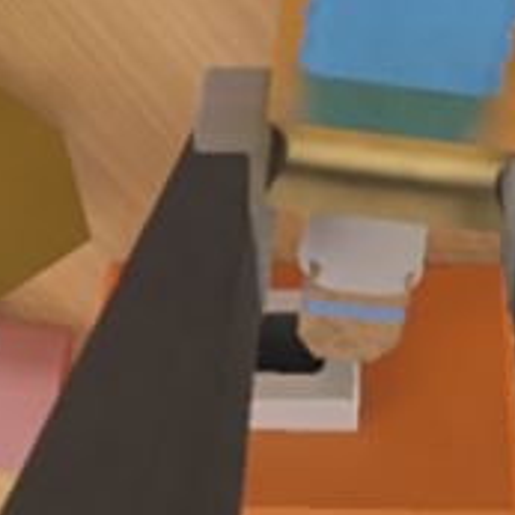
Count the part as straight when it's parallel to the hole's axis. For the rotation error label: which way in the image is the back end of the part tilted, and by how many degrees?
Right, 10°
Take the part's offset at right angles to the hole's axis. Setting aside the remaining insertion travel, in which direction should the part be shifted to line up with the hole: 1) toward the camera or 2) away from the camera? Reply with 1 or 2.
2
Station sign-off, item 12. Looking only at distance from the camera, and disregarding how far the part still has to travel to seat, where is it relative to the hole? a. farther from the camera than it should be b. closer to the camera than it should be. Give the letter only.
b
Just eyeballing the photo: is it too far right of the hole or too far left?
It's too far right.
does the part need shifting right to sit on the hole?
no
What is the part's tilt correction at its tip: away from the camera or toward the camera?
The tip needs 4° away from the camera.
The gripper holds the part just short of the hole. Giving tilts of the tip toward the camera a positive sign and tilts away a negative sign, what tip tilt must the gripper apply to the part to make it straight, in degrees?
-4°
